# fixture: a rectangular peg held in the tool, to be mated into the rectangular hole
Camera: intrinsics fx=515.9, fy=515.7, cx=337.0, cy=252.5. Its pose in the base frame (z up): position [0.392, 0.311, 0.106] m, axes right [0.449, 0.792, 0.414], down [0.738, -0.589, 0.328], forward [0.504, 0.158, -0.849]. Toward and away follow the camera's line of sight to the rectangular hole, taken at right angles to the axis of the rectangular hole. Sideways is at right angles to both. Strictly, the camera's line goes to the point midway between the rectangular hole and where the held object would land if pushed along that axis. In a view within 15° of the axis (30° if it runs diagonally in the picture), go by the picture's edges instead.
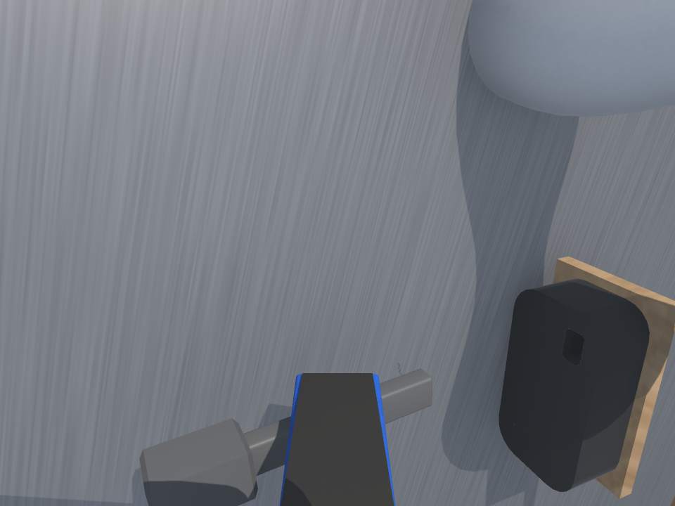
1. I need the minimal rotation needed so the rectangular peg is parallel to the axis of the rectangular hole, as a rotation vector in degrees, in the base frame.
[1, -1, -4]
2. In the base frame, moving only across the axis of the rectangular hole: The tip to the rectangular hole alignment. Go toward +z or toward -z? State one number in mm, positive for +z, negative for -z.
2.1
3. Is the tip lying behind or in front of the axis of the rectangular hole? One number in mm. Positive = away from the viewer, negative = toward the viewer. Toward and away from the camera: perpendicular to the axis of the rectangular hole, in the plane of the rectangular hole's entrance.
2.1
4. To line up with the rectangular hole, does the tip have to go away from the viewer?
no
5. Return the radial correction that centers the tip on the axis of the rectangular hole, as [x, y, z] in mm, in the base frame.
[-0.6, 0.3, 2.1]
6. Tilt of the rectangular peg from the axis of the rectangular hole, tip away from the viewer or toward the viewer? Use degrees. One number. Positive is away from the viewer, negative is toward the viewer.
-2
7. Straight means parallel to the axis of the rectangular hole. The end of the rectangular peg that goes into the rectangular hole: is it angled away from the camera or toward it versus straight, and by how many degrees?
Toward the camera, 2°
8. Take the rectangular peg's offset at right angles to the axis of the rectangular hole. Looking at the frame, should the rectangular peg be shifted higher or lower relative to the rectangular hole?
Lower
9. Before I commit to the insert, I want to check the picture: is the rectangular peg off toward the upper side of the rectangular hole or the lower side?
It's off toward the upper side in the picture.
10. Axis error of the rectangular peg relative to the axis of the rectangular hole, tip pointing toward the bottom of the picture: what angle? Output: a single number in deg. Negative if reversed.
-4
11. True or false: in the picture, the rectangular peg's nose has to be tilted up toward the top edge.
False
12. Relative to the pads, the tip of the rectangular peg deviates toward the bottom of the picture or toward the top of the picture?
up
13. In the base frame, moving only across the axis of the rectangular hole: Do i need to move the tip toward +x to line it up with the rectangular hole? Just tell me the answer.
no
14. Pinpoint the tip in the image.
(427, 386)
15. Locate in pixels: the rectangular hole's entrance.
(572, 347)
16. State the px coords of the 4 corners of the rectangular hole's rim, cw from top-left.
(566, 327), (584, 337), (578, 367), (561, 356)
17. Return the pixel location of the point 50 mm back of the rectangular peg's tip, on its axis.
(214, 468)
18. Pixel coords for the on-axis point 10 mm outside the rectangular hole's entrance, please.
(543, 355)
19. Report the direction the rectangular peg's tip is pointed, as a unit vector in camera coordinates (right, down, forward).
[0.90, -0.22, 0.38]
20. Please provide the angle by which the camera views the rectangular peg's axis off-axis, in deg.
63 degrees
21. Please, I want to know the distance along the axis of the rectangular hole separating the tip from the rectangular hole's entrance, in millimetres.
43.6 mm
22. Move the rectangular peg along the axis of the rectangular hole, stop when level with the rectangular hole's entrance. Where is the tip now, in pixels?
(565, 345)
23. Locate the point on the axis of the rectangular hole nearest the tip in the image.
(432, 389)
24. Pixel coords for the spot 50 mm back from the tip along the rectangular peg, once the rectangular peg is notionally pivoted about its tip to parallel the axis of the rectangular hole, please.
(211, 450)
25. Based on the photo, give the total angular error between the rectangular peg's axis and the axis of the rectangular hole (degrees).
4 degrees
